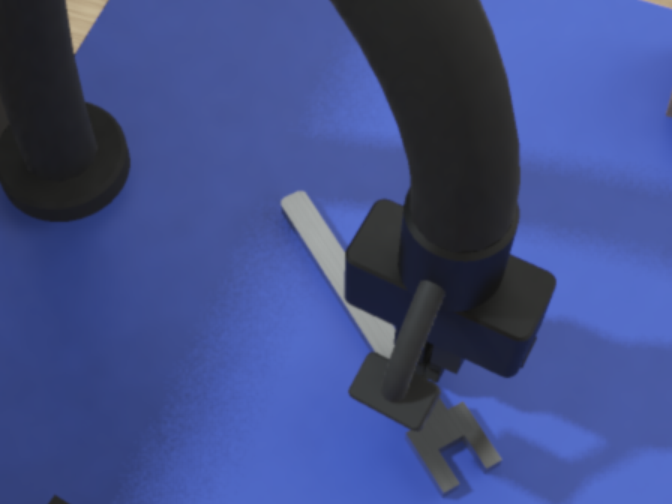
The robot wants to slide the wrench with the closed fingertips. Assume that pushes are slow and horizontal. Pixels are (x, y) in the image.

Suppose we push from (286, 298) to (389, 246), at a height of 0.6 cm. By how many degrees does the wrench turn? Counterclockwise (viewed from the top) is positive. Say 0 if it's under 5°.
-28
